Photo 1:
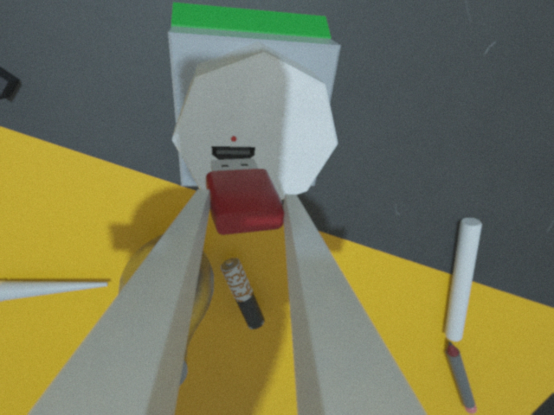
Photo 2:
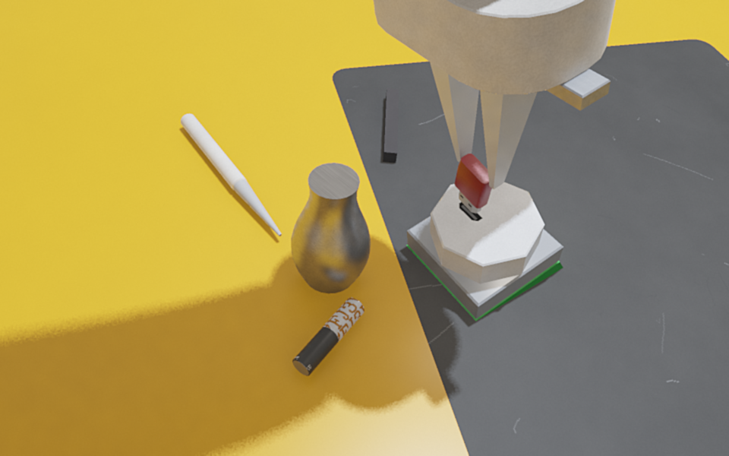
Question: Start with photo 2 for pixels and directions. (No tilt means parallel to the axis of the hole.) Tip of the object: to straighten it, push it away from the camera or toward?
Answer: Toward
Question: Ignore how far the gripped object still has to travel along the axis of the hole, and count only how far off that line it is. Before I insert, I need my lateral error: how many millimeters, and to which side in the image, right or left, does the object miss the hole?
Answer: 1 mm, left
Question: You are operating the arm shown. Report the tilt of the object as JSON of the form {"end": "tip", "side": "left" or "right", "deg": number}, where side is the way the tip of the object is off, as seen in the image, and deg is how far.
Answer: {"end": "tip", "side": "left", "deg": 5}
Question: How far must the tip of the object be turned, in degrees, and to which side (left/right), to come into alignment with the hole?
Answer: 5 degrees, right
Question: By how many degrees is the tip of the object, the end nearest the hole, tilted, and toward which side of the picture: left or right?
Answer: 5° to the left
